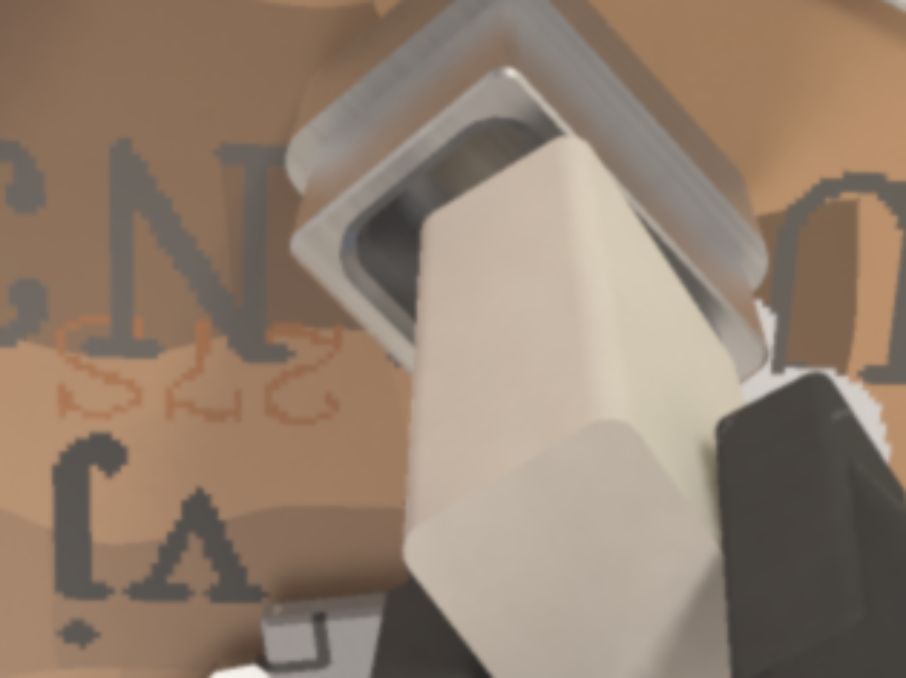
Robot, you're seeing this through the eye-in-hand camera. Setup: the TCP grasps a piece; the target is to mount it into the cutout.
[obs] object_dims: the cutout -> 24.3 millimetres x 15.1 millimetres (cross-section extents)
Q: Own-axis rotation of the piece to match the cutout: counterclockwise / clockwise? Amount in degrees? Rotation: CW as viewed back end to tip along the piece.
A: Counterclockwise, 8°

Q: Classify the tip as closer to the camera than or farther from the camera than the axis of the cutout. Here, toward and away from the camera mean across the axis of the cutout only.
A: Closer

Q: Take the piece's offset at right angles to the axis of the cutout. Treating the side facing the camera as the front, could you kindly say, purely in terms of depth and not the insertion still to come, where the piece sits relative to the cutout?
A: In front of it
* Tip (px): [581, 303]
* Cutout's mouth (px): [534, 303]
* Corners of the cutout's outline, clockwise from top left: [337, 250], [502, 114], [725, 355], [564, 480]
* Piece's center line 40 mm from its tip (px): [624, 631]
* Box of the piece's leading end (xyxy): [411, 126, 744, 469]
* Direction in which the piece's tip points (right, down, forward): [-0.10, -0.33, 0.94]
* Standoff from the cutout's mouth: 4.7 mm
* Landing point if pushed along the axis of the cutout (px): [579, 275]
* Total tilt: 1°
